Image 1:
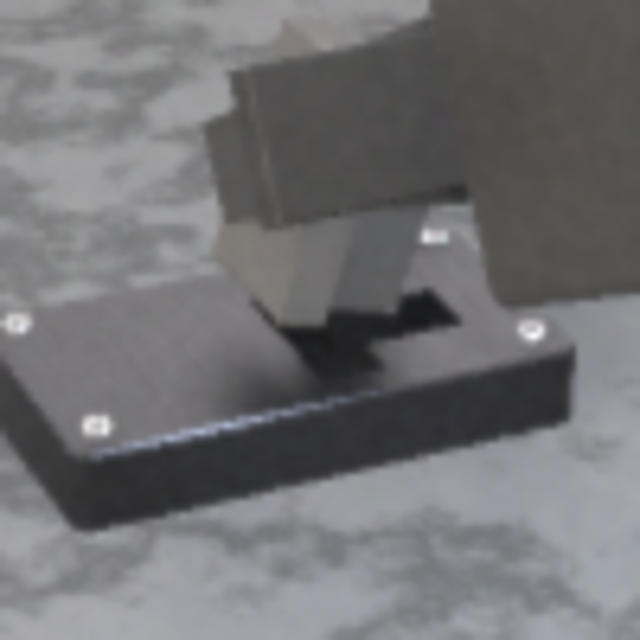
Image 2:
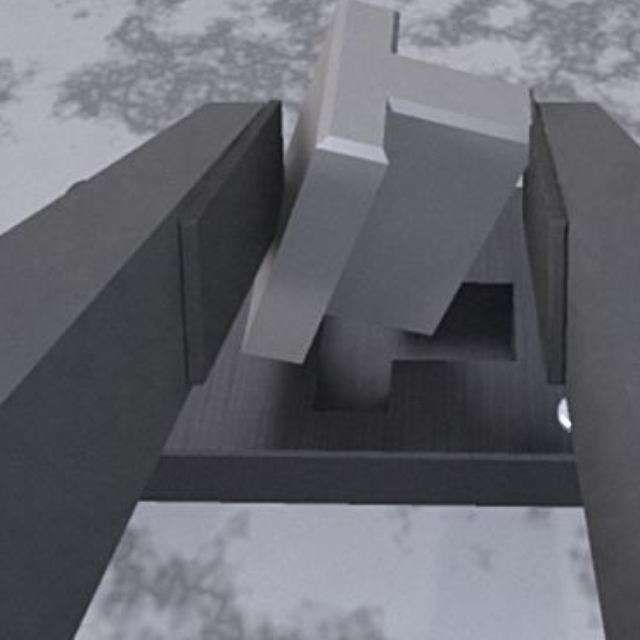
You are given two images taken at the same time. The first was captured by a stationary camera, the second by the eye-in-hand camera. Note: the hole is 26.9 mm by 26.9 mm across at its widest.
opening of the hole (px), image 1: (366, 322)
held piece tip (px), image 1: (312, 298)
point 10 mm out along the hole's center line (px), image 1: (368, 263)
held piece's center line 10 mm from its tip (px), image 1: (332, 237)
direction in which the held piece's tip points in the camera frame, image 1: [-0.29, 0.89, 0.36]
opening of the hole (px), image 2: (415, 319)
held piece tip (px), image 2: (344, 292)
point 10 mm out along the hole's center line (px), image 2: (414, 274)
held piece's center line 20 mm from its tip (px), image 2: (387, 197)
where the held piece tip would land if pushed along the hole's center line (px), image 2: (347, 320)
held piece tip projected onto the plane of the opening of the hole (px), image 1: (311, 335)

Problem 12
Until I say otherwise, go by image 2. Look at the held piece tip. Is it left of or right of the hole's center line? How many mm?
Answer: 9.1 mm left

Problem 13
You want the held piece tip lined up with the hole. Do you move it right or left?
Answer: right

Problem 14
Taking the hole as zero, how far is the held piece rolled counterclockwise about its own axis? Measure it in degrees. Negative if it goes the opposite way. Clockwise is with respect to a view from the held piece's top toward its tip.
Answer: 0

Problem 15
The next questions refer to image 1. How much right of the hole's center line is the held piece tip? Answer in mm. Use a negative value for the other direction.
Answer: -8.1

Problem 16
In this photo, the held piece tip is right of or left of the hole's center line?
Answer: left

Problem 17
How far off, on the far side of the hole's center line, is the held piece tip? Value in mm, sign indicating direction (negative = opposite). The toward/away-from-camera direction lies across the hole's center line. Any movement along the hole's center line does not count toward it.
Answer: -4.3
